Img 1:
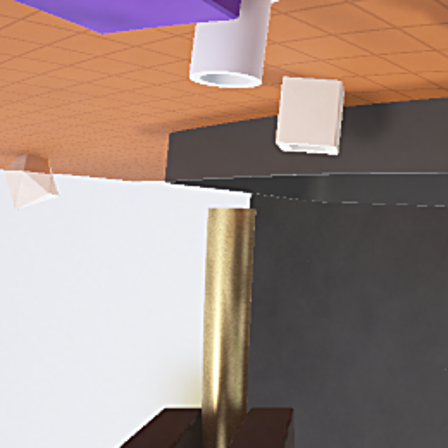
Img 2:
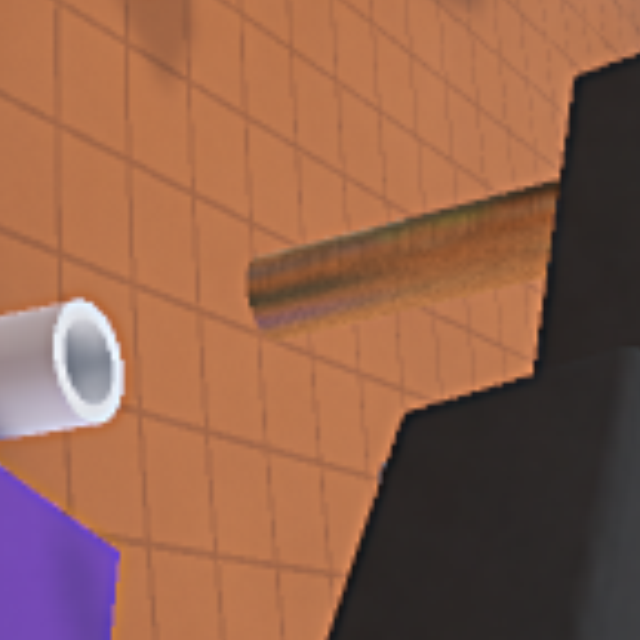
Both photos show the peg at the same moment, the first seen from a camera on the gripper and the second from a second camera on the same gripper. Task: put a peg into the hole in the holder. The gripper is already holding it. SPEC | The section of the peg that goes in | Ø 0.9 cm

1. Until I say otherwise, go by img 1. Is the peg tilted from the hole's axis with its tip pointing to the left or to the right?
Left
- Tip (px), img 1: [231, 208]
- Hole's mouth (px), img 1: [225, 79]
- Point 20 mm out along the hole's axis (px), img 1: [214, 183]
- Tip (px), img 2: [268, 298]
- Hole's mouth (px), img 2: [89, 361]
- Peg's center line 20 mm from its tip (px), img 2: [443, 255]
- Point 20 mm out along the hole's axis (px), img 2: [246, 331]
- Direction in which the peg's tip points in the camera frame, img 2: [-0.94, 0.25, 0.21]
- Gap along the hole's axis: 24.6 mm
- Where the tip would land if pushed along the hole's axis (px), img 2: [71, 337]
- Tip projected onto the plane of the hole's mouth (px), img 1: [245, 80]
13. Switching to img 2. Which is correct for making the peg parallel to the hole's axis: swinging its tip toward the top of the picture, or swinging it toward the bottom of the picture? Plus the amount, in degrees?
2° up
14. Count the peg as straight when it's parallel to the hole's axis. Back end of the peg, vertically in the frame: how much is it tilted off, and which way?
2°, up
